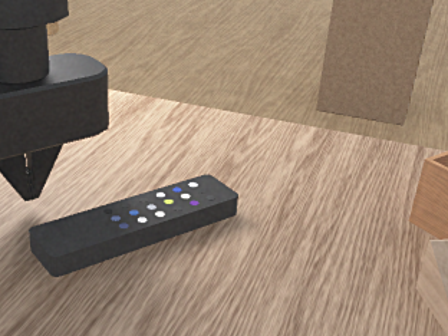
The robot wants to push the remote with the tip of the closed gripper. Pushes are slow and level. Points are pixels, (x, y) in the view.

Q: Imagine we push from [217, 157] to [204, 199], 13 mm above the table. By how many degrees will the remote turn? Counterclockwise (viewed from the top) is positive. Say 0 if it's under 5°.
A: -14
